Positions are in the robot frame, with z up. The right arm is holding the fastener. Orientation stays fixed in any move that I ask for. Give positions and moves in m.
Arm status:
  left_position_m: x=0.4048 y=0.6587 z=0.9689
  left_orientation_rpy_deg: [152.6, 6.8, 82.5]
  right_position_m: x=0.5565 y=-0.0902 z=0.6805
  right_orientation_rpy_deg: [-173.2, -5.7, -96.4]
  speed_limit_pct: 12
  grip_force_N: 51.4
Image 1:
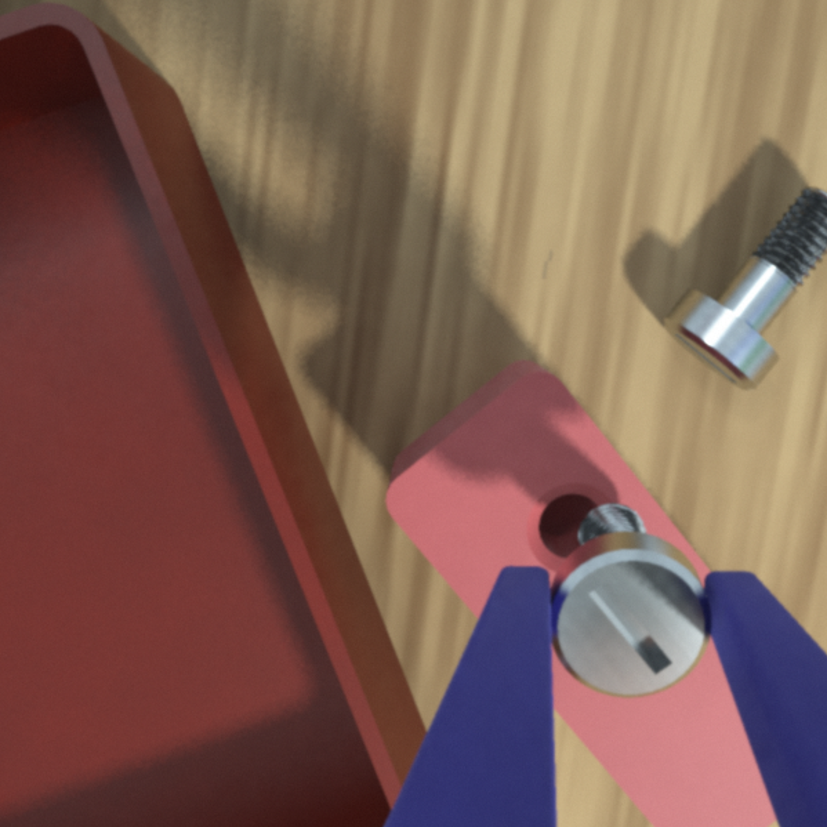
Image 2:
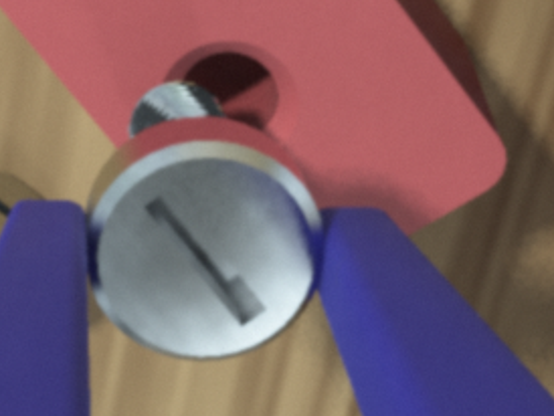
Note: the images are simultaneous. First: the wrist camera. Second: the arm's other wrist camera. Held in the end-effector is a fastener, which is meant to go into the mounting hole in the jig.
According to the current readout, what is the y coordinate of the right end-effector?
-0.0902 m
